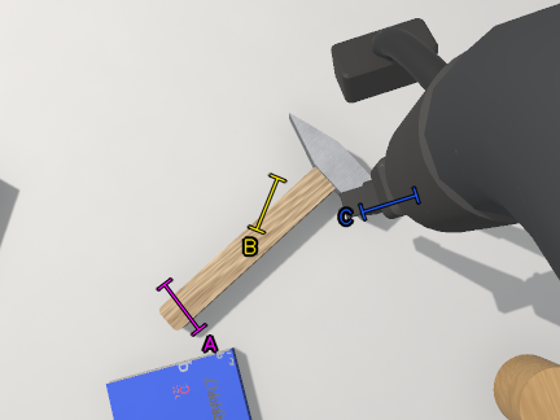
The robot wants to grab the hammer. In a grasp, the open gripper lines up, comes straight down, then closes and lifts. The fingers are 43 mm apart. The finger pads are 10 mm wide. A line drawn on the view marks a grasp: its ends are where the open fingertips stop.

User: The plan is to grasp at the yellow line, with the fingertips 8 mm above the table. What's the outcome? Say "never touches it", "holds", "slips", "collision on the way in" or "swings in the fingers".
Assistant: collision on the way in
